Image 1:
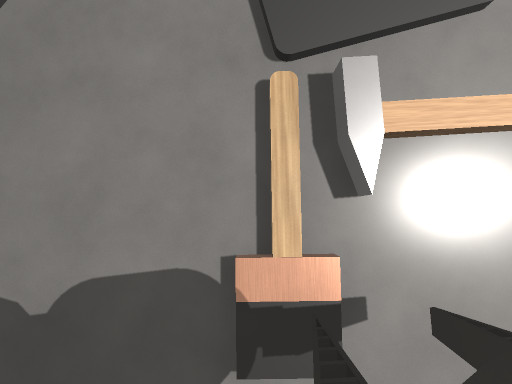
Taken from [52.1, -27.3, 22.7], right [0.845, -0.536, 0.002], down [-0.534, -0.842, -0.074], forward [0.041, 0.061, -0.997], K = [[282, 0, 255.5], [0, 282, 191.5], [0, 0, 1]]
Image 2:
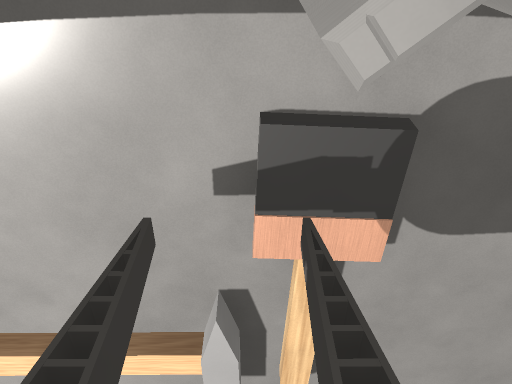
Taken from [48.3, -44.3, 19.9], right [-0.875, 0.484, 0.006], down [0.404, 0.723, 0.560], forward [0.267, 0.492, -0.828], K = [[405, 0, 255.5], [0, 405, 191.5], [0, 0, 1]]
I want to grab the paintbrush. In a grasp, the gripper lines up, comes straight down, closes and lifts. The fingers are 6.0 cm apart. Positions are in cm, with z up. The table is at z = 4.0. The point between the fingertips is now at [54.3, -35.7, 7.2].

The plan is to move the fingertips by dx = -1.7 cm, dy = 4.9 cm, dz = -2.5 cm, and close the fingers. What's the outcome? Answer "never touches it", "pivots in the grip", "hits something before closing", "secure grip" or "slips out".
hits something before closing

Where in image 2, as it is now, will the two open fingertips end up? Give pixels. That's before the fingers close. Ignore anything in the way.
[249, 253] and [368, 253]
